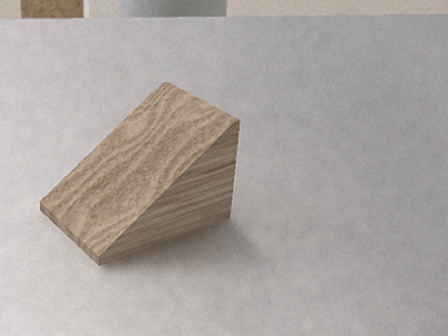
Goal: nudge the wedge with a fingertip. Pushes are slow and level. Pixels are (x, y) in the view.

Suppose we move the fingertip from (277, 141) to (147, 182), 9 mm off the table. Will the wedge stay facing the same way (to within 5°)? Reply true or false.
true
